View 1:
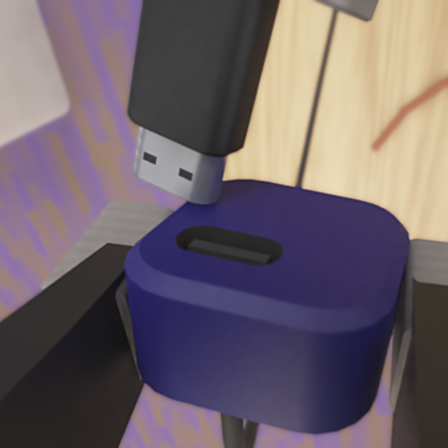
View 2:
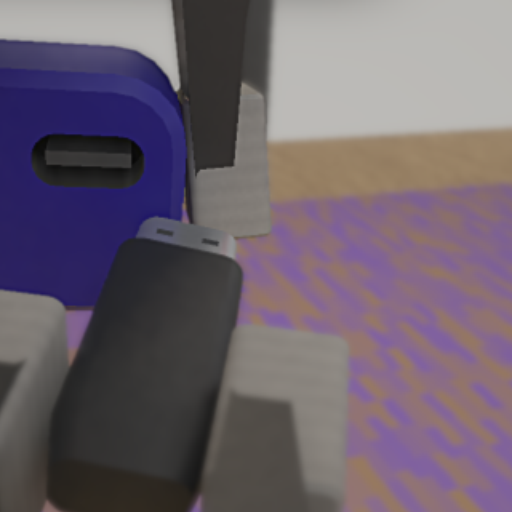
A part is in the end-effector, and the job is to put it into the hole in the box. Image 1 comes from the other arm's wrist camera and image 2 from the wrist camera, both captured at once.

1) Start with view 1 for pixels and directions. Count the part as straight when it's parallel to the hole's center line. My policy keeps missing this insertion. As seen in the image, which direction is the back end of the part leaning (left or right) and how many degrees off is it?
Right, 12.5 degrees

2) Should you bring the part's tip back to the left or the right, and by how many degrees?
The right, 12.5°

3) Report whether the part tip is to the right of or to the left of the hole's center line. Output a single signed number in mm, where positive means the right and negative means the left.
-5.9

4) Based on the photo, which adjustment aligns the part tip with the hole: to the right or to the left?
Right

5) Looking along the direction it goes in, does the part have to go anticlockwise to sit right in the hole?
Yes

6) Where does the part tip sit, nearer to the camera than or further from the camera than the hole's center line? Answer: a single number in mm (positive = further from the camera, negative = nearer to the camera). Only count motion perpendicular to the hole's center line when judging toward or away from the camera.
13.0

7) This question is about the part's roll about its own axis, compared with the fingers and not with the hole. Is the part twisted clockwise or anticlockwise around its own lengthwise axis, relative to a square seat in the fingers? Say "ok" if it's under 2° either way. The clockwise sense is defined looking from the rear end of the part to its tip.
Clockwise
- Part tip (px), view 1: [175, 185]
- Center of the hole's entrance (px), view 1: [229, 244]
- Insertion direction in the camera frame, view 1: [-0.11, 0.86, 0.49]
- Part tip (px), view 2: [188, 242]
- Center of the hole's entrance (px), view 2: [88, 161]
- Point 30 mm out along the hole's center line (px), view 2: [74, 287]
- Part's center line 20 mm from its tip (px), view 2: [160, 345]
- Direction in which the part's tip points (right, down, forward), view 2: [0.09, -0.58, 0.81]
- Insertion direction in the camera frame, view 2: [-0.11, -0.50, 0.86]
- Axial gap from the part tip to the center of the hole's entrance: 1.2 mm
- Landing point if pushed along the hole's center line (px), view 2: [187, 238]
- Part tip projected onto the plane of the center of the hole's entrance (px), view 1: [176, 194]

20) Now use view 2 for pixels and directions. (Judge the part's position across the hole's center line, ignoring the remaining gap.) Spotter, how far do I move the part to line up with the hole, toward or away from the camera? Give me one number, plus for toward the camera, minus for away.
+9.4 mm

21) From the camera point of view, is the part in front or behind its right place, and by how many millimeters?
Behind, 9.4 mm
